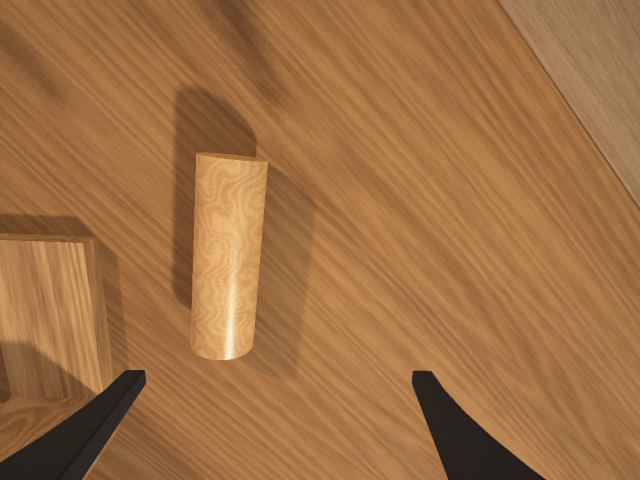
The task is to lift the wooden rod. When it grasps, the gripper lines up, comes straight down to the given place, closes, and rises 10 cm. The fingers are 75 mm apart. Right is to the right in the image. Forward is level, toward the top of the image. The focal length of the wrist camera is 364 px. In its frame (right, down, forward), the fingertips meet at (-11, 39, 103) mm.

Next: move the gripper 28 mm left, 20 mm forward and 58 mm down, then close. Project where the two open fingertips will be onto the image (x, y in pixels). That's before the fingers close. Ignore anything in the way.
(134, 249) and (313, 250)

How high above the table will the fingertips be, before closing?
21 mm

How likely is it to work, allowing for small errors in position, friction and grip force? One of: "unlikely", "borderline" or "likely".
borderline

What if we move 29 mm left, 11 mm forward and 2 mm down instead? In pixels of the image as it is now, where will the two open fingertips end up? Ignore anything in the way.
(37, 340) and (309, 341)

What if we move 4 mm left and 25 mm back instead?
(143, 447) and (394, 447)

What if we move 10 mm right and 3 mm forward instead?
(178, 366) and (446, 367)
